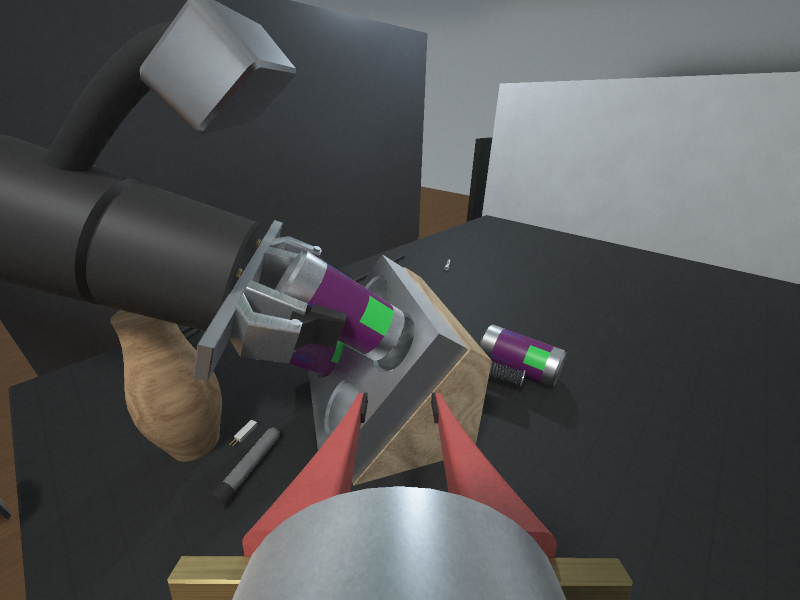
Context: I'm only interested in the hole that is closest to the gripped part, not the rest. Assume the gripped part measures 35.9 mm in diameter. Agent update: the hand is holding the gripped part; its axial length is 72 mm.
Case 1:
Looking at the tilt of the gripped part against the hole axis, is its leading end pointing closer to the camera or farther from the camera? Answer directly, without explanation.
Closer
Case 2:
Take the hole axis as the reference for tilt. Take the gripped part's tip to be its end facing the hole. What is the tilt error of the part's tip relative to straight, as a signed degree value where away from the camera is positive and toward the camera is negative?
-6°
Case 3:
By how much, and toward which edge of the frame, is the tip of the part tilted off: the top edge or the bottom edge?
4° toward the bottom edge
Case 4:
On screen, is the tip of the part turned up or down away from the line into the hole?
down
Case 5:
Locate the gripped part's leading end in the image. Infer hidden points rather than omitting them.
[388, 335]
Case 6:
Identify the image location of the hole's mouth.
[392, 341]
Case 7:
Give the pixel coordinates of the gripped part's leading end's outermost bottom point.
[376, 357]
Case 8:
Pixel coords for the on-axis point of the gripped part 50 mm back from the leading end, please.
[321, 296]
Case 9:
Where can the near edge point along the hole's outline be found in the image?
[407, 348]
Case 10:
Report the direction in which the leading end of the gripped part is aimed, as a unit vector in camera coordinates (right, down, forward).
[0.76, 0.50, 0.41]
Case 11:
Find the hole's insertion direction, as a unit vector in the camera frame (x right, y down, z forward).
[0.75, 0.42, 0.51]
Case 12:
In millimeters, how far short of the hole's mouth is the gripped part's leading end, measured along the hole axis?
5.1 mm
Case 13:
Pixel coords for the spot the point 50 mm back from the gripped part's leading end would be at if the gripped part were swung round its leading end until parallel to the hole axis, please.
[320, 303]
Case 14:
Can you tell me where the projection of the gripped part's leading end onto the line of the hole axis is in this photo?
[386, 338]
